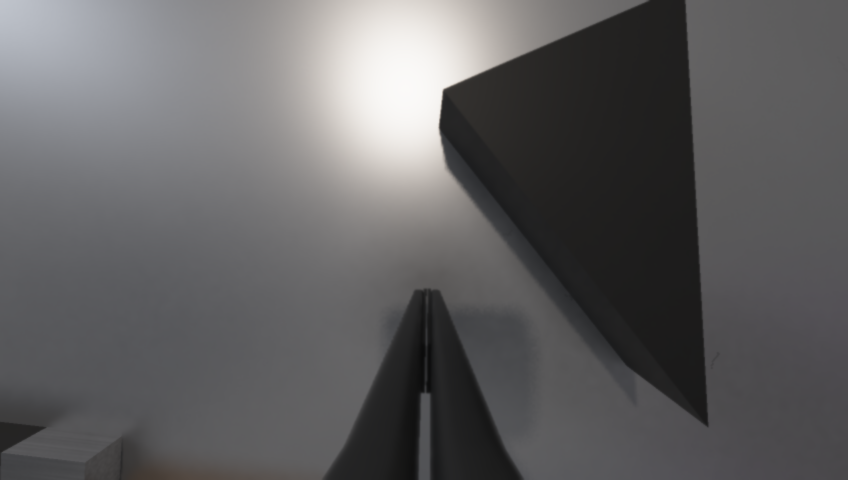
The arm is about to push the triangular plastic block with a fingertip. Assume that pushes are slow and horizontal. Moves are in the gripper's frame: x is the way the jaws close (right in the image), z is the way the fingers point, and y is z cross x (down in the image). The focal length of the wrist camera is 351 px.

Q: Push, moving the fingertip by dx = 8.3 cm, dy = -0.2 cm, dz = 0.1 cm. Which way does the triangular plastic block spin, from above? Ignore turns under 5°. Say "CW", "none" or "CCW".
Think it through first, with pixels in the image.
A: The push goes from [426, 309] to [749, 308].
In the image, it goes mostly right.
The center of mass is at [580, 181]. Projected to the push's height, it's at [591, 178].
The push's line passes below the center of mass.
Pushing right, below the center of mass, turns it counterclockwise.
Answer: CCW

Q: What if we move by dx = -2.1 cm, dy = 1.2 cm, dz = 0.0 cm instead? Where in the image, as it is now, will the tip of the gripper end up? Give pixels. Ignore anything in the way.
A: [349, 344]

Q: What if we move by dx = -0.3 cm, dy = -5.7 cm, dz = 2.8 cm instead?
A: [421, 78]
